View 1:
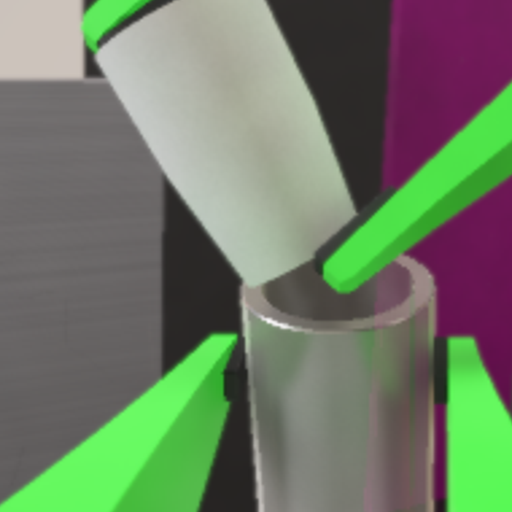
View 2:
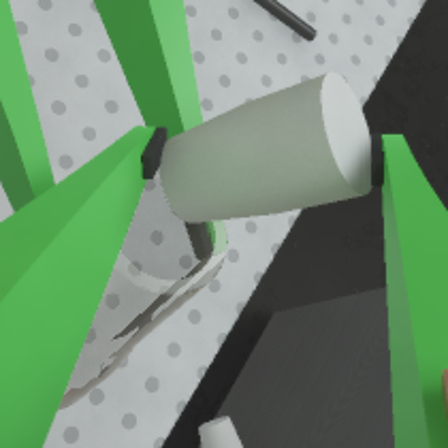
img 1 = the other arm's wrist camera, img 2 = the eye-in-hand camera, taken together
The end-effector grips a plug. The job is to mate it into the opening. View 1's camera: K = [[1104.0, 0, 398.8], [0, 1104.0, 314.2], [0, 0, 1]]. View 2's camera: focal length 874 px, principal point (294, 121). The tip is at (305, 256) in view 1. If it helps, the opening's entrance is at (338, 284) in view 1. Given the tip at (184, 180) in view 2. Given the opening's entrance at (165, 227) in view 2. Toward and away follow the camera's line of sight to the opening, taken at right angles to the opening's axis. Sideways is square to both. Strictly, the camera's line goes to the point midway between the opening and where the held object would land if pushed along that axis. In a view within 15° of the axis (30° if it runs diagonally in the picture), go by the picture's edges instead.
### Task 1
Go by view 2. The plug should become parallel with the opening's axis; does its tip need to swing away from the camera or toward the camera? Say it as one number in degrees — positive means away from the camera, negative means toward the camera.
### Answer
+19

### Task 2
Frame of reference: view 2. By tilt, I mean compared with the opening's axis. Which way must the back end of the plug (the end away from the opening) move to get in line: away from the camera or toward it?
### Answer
Toward it
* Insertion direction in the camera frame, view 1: [0.01, 0.88, 0.48]
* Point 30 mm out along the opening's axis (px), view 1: (331, 104)
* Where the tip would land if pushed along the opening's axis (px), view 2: (169, 196)
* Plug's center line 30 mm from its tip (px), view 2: (305, 145)
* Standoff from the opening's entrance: 8.2 mm
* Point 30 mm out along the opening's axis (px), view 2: (225, 164)

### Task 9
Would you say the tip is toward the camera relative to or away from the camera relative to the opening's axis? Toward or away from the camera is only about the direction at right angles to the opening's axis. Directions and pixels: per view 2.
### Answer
Away
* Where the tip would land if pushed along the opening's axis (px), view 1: (307, 304)

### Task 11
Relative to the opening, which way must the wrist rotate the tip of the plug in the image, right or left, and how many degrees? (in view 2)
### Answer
Right, 27 degrees

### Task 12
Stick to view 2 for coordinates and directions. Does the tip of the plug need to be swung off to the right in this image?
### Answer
Yes.

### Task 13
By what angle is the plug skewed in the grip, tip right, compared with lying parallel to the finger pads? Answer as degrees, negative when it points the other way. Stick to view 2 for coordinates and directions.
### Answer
-64
